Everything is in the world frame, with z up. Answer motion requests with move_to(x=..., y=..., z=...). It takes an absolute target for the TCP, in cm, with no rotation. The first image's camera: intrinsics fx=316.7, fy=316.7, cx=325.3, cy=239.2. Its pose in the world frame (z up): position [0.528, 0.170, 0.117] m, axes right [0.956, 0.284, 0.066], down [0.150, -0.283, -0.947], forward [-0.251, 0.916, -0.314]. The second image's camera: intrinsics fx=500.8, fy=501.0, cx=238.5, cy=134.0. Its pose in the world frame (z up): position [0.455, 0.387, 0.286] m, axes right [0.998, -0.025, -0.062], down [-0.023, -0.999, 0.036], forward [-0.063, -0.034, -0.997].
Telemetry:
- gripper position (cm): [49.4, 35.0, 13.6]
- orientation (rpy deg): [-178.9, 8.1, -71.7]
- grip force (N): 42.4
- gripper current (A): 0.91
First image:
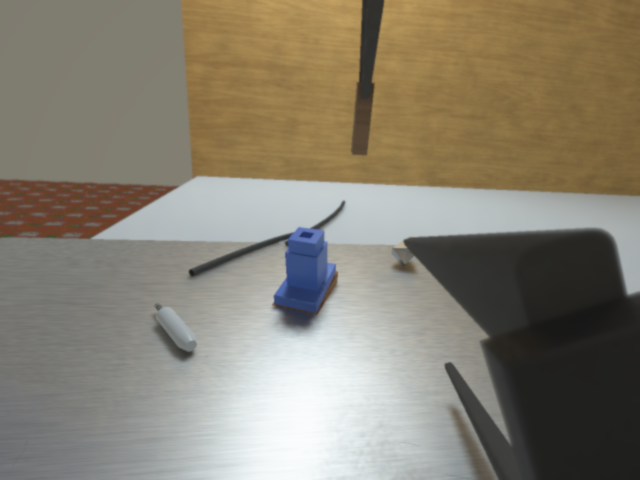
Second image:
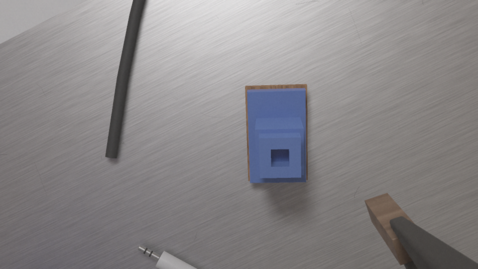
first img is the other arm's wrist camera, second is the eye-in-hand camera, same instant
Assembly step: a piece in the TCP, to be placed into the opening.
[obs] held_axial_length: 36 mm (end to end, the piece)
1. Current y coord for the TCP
35.0 cm
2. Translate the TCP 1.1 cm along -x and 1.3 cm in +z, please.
move_to(x=48.3, y=35.0, z=14.9)
